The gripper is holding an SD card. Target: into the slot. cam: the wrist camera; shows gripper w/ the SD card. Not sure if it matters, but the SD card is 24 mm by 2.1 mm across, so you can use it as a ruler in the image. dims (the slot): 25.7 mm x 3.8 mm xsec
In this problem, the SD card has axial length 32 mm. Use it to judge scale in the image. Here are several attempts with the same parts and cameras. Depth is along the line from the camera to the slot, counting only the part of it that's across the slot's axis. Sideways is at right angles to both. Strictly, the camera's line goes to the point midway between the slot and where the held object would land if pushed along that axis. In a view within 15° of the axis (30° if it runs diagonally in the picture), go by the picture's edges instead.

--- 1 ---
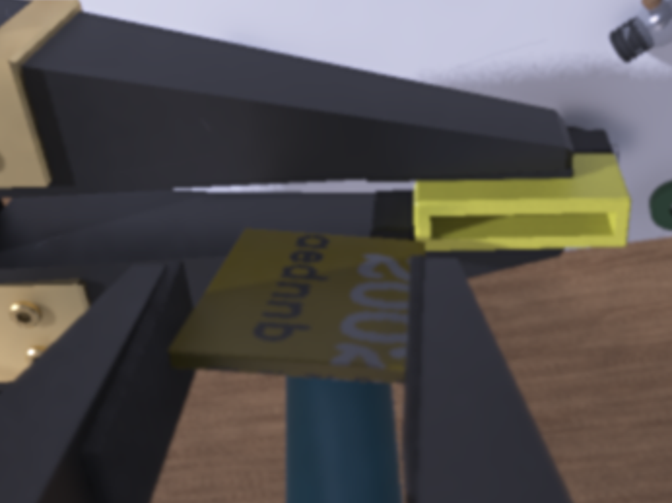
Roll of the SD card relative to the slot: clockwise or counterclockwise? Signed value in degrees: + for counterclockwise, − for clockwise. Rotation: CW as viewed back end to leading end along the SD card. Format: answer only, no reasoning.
-5
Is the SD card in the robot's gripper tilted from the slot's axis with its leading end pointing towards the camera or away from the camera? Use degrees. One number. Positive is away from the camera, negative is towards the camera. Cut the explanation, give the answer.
8
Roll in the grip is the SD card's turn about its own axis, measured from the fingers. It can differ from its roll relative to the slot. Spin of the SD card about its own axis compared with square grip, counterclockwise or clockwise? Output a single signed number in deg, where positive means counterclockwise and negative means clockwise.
-5
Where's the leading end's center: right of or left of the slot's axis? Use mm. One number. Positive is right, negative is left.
-25.4

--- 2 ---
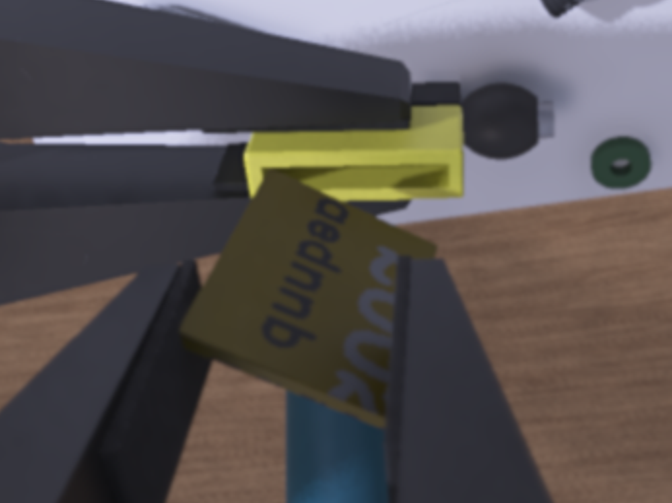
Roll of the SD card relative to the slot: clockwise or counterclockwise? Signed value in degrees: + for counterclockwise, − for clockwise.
-26
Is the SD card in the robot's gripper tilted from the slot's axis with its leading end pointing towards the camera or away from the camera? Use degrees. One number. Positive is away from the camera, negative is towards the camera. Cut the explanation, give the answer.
-3
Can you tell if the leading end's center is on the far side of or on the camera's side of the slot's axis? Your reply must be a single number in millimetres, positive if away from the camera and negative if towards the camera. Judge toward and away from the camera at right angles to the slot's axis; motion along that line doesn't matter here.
0.7
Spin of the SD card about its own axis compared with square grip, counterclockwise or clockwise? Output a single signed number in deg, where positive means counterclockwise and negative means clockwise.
-26
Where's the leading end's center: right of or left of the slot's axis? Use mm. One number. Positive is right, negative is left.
0.2

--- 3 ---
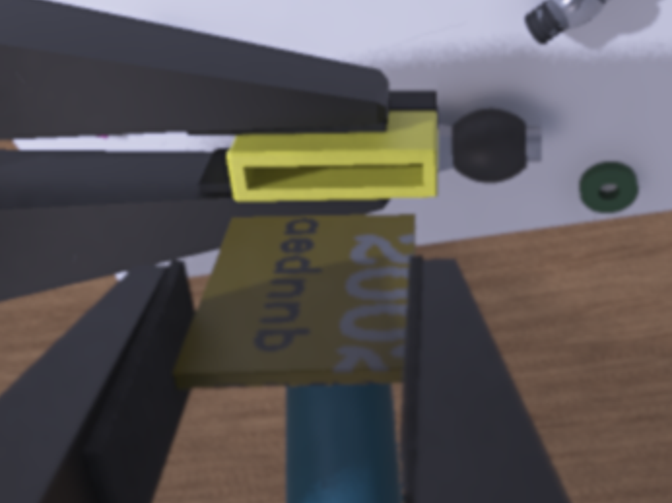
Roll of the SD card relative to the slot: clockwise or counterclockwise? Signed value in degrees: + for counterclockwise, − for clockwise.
0
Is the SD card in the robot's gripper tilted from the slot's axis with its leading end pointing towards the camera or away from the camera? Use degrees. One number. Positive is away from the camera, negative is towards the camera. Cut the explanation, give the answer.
0
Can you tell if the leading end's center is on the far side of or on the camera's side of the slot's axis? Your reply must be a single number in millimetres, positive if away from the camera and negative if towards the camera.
0.0
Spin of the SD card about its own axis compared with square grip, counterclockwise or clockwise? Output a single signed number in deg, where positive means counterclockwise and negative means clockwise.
0
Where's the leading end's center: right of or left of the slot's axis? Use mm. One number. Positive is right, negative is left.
0.0

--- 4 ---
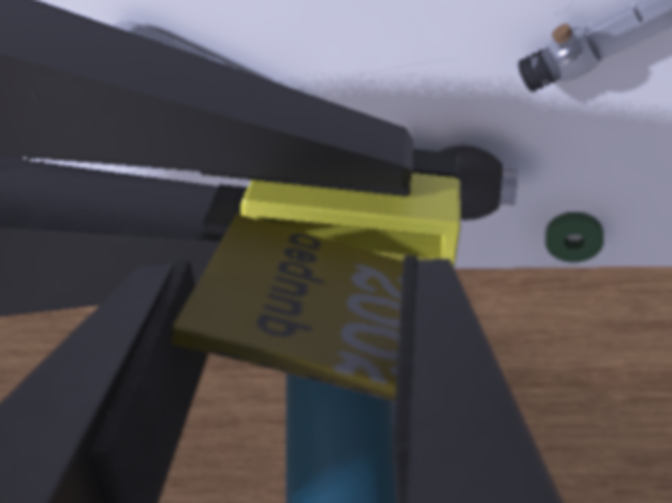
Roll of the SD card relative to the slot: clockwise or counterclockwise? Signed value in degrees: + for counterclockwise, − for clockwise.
-11
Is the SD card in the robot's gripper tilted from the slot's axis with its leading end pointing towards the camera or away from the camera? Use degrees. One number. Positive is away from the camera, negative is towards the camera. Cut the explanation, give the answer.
9
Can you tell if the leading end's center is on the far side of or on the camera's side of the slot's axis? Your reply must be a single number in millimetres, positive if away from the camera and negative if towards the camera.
-0.5
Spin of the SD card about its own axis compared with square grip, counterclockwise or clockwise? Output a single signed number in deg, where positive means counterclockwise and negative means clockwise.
-19
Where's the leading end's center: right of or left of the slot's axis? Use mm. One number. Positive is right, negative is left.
-3.3

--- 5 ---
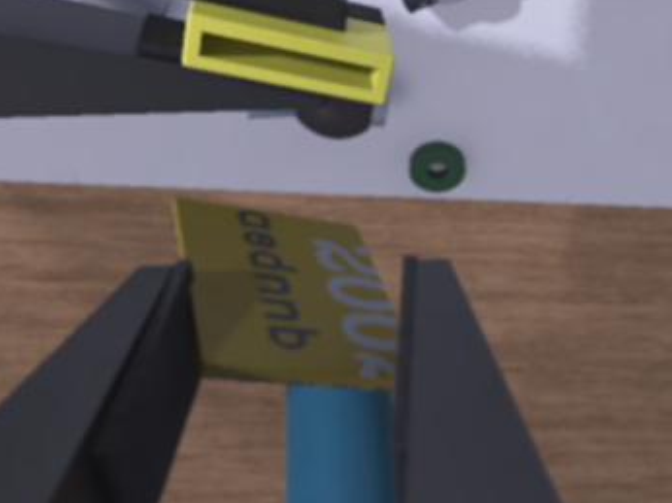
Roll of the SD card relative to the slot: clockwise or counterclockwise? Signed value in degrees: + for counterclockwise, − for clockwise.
-6
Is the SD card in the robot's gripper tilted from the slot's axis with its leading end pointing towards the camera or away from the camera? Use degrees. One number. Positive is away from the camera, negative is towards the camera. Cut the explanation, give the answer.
-1
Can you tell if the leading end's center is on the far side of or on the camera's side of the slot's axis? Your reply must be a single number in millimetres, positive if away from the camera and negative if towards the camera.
11.6
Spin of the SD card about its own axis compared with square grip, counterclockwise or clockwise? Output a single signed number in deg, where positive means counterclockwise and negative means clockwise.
-23
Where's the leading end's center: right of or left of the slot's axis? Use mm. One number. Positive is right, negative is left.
-3.0

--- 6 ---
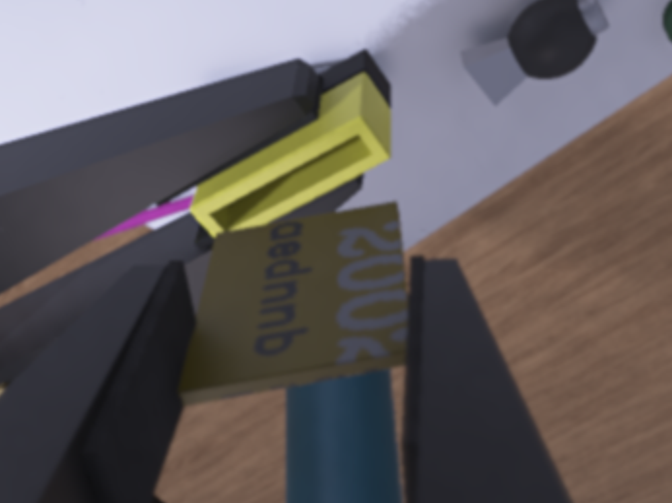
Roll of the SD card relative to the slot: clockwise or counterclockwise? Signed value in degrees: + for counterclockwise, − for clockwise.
-21
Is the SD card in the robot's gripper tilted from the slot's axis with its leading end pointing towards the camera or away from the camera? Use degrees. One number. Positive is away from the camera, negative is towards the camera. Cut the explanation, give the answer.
5
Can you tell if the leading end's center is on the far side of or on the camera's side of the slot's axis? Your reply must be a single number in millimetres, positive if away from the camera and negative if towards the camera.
-1.9
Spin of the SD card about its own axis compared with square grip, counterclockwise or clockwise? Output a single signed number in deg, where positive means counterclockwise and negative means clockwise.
8
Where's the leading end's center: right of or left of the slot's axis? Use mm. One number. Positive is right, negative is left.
3.3

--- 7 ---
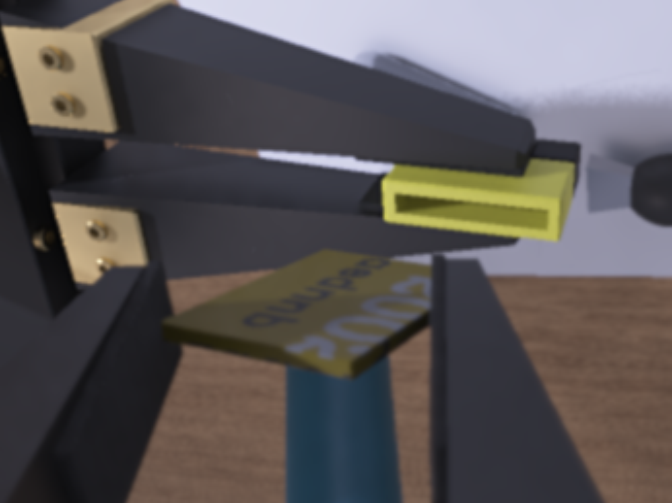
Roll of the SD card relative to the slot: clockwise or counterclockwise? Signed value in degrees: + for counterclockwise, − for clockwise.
4
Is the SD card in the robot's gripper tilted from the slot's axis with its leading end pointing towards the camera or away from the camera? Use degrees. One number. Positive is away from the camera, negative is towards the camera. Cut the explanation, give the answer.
8
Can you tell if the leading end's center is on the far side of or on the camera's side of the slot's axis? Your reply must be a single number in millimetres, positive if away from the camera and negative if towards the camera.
-4.4
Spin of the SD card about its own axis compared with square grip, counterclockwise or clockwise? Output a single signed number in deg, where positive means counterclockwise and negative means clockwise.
-2
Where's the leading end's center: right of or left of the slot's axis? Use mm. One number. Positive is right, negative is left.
-4.8

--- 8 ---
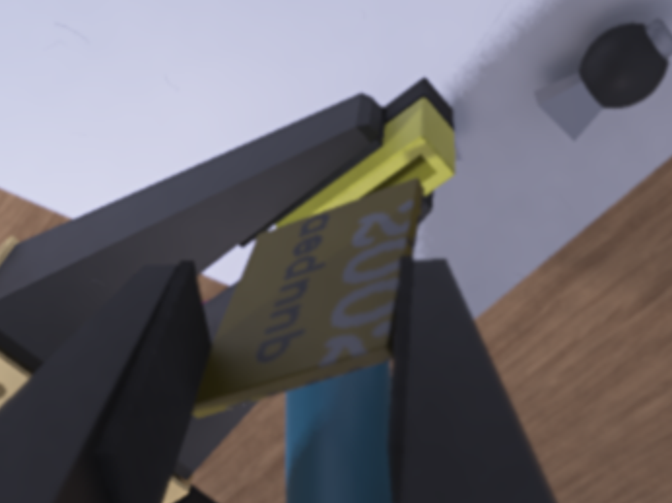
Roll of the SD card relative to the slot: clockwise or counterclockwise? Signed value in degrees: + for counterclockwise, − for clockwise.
-13
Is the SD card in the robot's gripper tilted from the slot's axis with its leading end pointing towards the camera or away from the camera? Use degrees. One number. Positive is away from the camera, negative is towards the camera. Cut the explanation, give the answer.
-5
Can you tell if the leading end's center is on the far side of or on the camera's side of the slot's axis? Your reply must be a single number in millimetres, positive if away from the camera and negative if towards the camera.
-6.2
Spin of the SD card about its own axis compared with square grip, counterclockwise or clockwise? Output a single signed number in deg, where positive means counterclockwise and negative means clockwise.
24
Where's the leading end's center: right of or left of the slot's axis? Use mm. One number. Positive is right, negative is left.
-2.8
